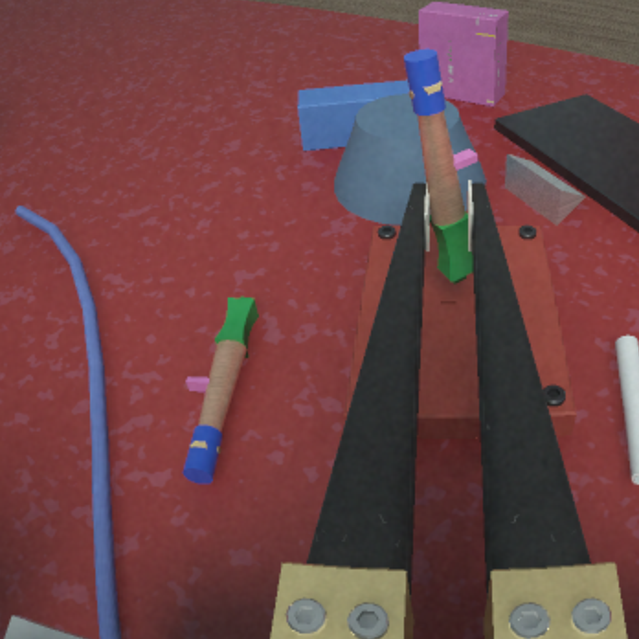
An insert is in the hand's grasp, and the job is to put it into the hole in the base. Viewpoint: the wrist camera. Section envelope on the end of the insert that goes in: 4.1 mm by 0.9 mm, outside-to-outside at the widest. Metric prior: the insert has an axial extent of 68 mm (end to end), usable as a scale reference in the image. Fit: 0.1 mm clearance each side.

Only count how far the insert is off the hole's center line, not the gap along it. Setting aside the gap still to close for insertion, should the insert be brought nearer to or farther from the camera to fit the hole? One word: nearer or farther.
farther
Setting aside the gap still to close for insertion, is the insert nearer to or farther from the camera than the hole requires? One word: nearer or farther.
nearer
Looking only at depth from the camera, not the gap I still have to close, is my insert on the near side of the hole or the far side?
It's on the near side.
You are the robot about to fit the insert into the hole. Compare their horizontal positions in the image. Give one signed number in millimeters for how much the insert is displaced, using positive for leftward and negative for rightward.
-3.3 mm
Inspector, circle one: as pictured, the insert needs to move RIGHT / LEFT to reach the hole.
Left
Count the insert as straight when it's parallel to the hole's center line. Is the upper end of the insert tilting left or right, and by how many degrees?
Left, 8 degrees
